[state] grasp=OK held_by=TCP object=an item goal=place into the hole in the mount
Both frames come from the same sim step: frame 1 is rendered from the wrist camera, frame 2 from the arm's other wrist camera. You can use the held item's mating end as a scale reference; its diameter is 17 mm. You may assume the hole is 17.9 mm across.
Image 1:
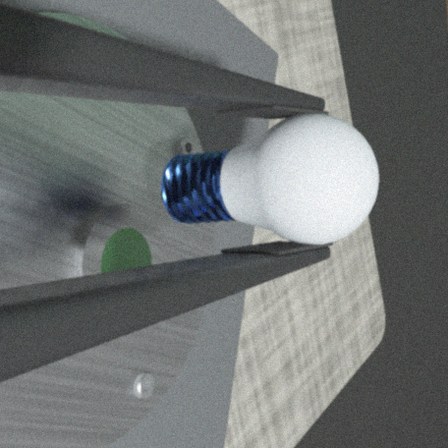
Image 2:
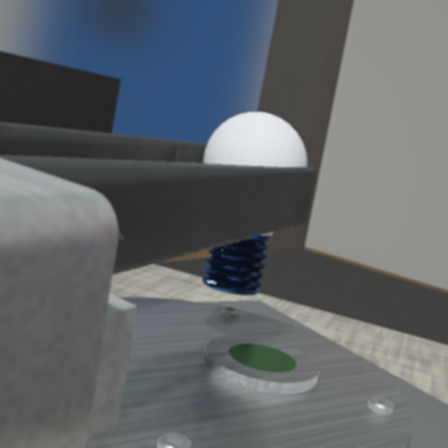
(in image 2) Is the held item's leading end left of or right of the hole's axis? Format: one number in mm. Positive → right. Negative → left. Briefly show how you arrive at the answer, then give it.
Leading end at (230, 287), hole at (262, 357)
Gap along the axis ≈ 12.4 mm
Pushed straight in, it lands at (222, 330)
Its miss has a component of 44.6 px left
Scale that way ≈ 3.7 px/mm
Offset = 44.6 / 3.7 = 12.1 mm
So: -12.1

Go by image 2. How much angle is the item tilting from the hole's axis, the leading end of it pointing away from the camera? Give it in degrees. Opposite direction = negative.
-3

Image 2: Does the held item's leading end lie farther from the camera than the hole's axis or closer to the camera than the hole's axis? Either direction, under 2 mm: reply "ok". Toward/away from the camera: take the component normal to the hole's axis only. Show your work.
Image 2: leading end at (230, 287), hole at (262, 357)
Image 1: leading end at (180, 189), hole at (127, 264)
Let g be the gap along the axis, d the offset away from image 2's camera, and s the offset to the right in image 2
s ≈ -12.1 mm
In image 2 it looks 16.4 mm out along the axis: 0.94 g + 0.35 d + 0.01 s = 16.4
In image 1 it looks -18.1 mm across the axis (down is positive): -0.6 d + 0.8 s = -18.1
Solving: g = 12.4 mm, d = 14.0 mm
So: farther
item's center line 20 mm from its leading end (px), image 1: (251, 183)
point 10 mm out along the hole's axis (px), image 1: (159, 265)
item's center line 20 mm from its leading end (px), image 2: (244, 218)
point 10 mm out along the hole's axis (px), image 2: (269, 319)
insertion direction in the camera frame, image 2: [-0.19, 0.98, 0.07]
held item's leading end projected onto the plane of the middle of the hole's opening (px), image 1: (141, 191)
